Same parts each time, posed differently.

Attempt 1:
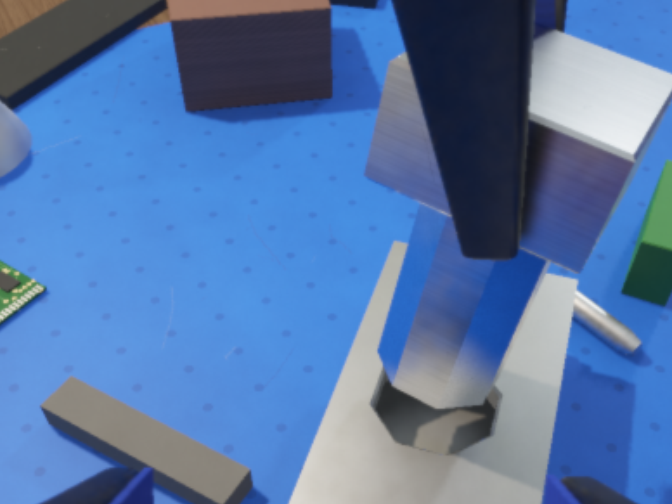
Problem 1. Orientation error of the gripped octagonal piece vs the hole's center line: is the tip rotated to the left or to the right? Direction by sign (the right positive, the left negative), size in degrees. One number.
-8
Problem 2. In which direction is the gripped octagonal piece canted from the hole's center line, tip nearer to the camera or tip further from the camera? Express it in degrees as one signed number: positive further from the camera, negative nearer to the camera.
-8
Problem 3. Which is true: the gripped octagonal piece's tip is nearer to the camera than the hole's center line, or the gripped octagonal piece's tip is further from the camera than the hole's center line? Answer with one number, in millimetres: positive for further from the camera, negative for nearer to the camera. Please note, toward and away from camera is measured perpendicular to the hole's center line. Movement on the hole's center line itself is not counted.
4
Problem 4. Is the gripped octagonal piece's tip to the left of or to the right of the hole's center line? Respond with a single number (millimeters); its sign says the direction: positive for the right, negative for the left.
-1
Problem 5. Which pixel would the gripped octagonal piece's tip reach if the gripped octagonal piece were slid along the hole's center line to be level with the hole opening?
[433, 388]

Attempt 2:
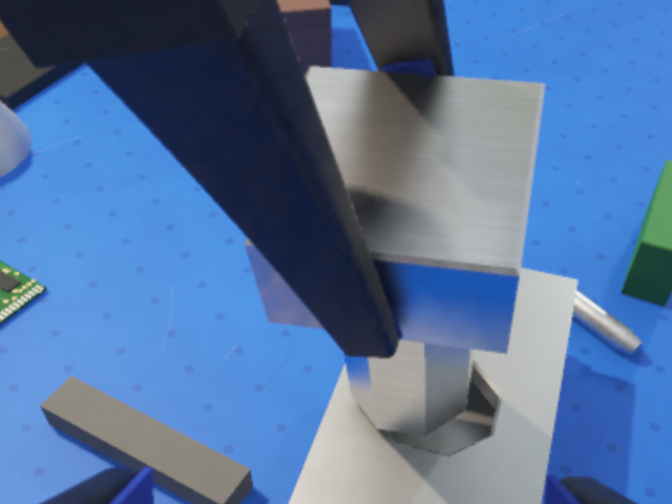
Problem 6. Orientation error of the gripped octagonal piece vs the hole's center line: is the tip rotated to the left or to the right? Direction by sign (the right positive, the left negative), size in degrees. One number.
4
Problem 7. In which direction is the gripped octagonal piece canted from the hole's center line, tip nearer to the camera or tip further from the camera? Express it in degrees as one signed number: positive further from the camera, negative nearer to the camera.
9
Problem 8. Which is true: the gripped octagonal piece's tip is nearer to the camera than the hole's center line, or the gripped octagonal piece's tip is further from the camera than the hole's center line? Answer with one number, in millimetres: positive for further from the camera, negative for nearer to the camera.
1
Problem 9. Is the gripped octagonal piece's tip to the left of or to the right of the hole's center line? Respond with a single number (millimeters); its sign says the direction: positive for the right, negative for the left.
-8
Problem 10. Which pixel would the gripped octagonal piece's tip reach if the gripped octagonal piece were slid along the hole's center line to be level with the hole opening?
[410, 392]

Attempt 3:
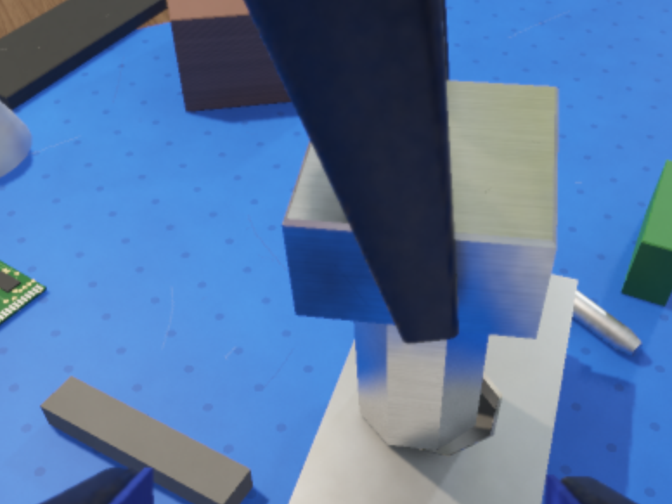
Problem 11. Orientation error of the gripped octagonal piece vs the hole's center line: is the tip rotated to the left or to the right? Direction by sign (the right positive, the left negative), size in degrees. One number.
3
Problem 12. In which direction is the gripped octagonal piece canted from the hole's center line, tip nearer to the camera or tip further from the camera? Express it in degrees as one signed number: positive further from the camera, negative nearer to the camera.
2
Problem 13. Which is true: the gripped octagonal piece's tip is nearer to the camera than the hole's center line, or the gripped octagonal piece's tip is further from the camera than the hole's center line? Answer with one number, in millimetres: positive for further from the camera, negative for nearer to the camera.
-3
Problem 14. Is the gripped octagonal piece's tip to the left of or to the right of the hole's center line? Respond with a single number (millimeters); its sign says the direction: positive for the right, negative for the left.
-5
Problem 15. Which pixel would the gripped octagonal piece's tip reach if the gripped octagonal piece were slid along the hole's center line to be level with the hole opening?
[419, 403]

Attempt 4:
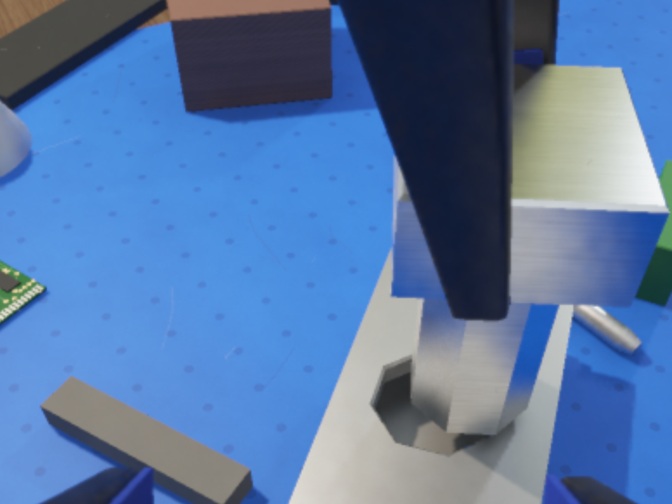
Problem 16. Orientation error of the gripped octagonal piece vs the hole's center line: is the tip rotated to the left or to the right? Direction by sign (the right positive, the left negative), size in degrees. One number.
0
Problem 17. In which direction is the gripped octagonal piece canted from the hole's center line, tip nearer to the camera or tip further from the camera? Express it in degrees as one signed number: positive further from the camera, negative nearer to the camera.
0
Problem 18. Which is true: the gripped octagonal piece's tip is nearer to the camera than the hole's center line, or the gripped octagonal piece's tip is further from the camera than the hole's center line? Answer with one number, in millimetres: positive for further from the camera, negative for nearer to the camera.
4
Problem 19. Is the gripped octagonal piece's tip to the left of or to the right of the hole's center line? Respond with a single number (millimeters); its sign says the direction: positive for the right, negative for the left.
9
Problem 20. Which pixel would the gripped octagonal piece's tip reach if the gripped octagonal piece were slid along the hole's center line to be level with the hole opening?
[466, 394]

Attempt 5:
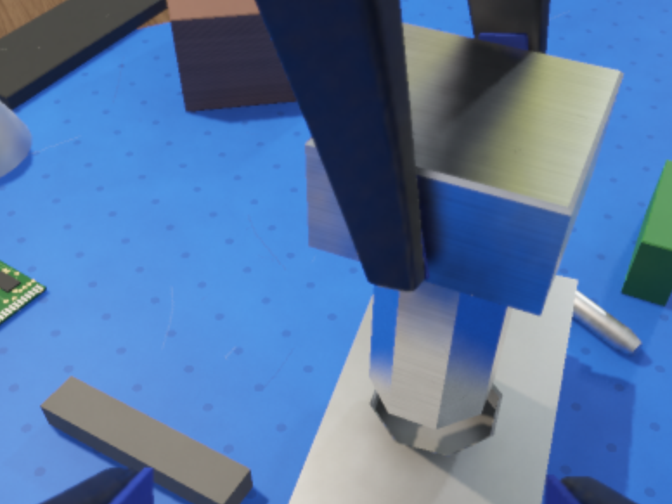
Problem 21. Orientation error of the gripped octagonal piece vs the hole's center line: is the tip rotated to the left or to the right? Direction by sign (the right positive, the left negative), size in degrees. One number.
0
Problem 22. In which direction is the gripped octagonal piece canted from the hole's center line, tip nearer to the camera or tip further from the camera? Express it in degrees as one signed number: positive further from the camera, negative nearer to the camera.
0
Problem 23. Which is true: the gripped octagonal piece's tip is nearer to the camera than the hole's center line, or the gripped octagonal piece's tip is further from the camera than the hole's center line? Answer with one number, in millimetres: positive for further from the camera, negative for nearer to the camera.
0
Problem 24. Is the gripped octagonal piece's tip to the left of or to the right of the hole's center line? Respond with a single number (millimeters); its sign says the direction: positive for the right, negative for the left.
-2
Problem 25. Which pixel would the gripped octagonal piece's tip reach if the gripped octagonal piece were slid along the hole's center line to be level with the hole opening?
[428, 397]

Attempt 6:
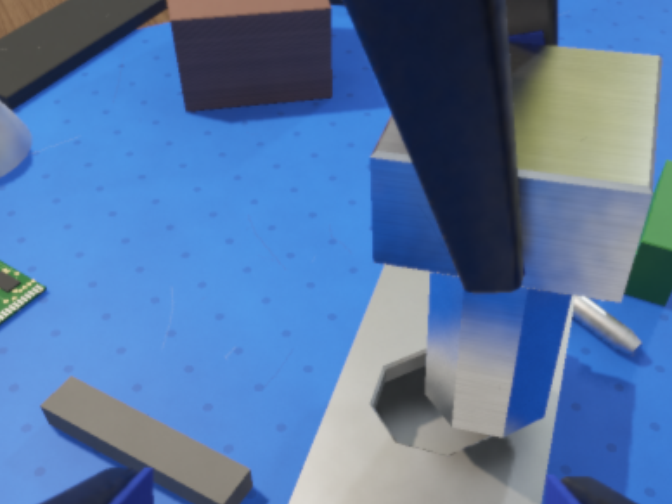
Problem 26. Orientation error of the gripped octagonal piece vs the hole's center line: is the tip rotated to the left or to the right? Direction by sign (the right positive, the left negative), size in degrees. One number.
4
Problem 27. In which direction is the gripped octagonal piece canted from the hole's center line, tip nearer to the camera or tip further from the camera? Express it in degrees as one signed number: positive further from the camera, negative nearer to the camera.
-2
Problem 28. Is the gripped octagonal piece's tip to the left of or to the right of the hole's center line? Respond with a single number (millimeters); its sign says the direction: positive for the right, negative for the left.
15
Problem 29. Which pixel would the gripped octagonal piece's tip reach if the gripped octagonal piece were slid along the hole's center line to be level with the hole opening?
[483, 408]

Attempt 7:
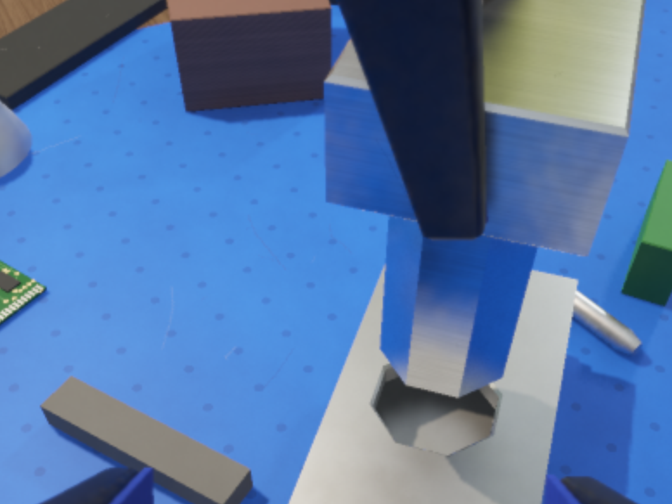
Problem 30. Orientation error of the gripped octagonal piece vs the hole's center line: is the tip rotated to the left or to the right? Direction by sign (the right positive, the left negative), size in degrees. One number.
0
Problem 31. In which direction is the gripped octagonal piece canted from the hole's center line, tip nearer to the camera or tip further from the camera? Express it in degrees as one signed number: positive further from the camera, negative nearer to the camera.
0
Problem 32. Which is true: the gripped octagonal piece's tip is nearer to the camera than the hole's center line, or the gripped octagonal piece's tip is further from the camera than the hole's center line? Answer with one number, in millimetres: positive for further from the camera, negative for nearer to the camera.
0
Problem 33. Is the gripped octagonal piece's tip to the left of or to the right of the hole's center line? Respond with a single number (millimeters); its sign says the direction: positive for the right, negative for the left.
0
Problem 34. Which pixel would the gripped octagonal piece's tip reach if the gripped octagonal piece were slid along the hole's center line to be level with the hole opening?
[436, 399]

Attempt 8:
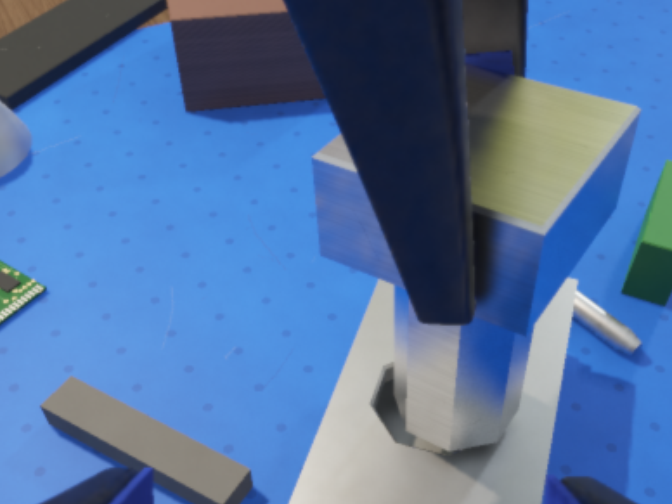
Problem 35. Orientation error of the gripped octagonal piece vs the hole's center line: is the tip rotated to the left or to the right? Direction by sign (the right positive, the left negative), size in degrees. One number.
4
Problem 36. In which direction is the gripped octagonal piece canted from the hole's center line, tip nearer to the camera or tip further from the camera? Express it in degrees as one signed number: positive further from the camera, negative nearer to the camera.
-3
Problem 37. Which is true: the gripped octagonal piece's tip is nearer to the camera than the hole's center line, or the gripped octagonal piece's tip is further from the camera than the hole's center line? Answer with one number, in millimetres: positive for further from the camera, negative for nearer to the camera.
-2
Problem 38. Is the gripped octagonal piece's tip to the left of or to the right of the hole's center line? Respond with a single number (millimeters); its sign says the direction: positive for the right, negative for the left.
6
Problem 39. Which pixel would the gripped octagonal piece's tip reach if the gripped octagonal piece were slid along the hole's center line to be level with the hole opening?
[454, 407]
